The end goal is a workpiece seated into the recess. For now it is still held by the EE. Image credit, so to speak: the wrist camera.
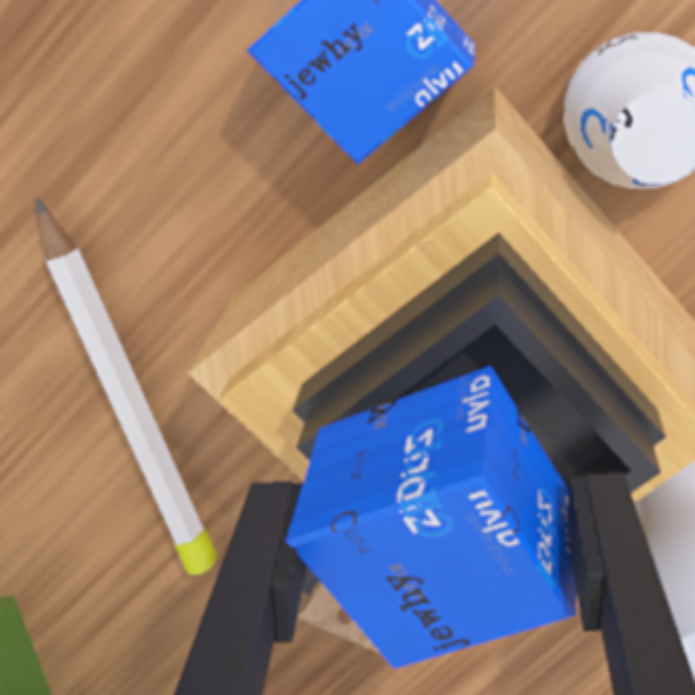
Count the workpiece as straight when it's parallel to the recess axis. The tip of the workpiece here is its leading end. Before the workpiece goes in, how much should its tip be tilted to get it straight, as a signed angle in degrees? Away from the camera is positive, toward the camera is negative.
+10°

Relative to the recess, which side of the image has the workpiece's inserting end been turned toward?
Right

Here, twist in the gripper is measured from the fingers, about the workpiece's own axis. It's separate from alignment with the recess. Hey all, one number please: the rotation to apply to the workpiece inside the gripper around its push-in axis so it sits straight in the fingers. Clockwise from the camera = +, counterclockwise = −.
28°

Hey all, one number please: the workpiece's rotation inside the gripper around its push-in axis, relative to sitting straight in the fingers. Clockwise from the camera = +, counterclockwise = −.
-28°

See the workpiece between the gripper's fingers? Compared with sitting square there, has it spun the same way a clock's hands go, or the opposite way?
It has spun the opposite way to a clock's hands, by 28°.

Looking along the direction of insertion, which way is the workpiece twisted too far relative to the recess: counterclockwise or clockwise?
clockwise

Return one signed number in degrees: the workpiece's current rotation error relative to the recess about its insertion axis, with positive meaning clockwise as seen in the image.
13

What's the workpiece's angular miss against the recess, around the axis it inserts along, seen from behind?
13 degrees clockwise

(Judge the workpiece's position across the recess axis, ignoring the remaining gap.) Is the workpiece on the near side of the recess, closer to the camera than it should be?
Yes

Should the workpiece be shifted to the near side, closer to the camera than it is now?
No

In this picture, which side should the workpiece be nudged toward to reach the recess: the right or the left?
It should be nudged toward the right.
